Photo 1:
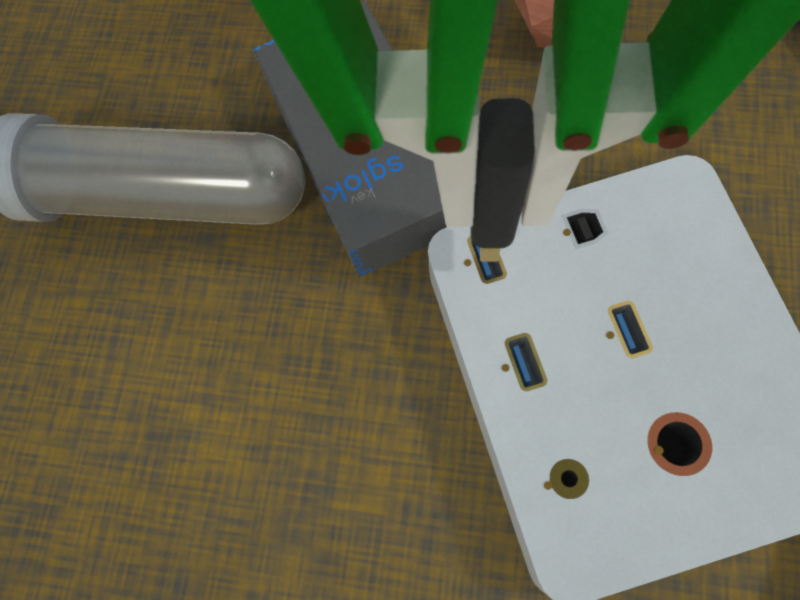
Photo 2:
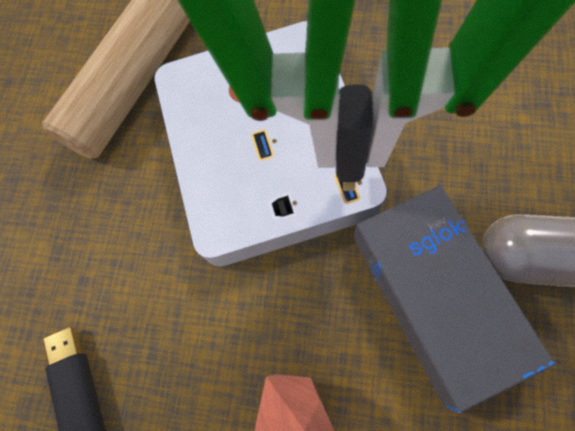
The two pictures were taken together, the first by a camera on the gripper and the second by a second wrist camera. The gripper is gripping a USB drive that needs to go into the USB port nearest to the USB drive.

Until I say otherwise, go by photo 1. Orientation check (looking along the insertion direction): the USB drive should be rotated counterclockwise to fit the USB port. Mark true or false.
True
